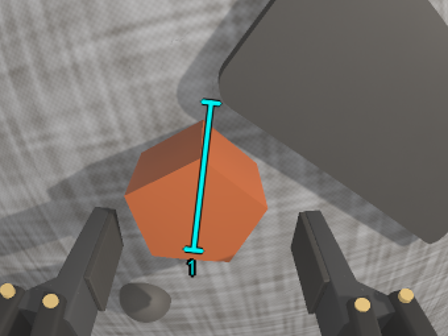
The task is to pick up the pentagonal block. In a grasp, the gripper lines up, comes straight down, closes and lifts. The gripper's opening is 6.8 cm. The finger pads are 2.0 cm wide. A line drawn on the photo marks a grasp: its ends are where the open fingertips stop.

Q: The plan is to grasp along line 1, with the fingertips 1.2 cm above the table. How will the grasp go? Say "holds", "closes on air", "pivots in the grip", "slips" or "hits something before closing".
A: holds
